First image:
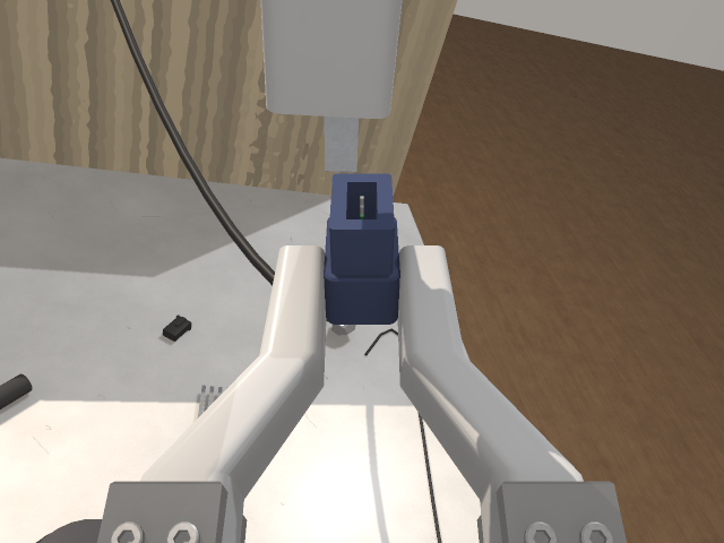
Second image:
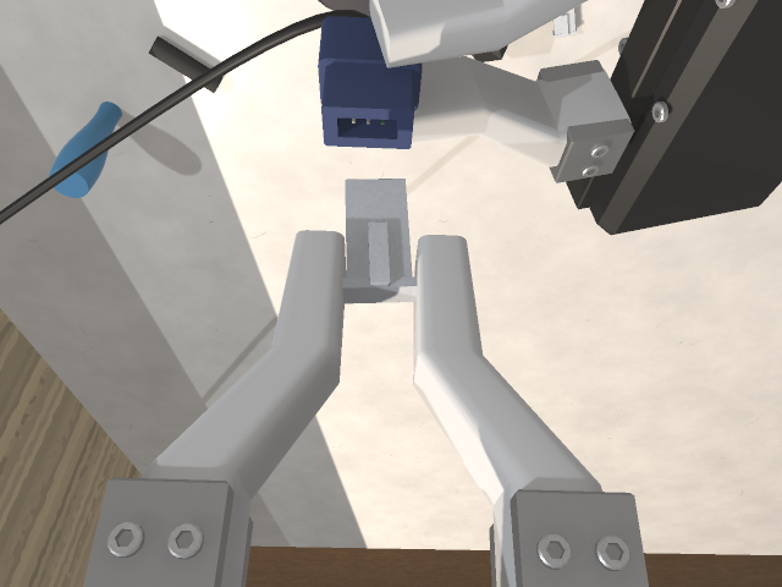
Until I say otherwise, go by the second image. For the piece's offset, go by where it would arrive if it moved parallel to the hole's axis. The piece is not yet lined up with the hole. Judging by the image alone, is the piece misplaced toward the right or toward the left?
Toward the right

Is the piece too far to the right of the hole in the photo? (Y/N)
Y

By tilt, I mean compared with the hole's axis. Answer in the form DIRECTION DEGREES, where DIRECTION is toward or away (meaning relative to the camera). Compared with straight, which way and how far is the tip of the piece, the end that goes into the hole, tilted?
away 2.0

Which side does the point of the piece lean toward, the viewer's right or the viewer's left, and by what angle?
The viewer's left, 3.8°

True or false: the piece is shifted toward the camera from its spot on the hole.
False
